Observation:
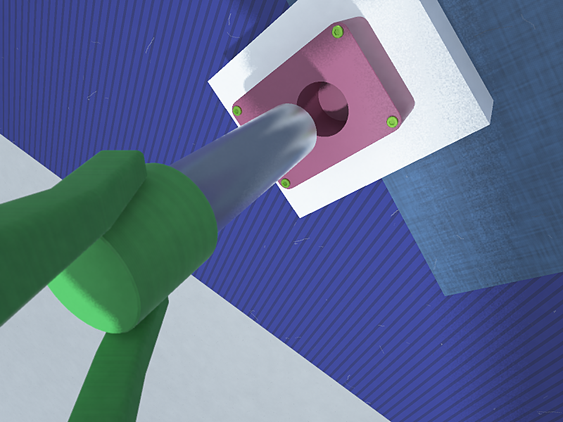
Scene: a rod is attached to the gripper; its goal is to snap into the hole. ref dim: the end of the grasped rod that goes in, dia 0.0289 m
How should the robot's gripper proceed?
It's lined up and straight, so guide it straight in.
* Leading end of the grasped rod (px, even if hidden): (291, 130)
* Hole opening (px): (321, 110)
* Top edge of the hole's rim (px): (323, 81)
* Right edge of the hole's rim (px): (348, 113)
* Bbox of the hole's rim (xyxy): [296, 81, 348, 136]
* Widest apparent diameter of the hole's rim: 56 px
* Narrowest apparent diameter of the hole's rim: 51 px
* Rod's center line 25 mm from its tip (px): (269, 146)
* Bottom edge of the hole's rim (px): (320, 136)
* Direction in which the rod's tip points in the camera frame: [0.42, -0.43, 0.80]
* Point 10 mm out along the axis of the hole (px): (315, 114)
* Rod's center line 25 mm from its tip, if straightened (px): (269, 146)
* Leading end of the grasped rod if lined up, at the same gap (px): (290, 131)
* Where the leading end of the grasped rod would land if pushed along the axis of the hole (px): (323, 109)
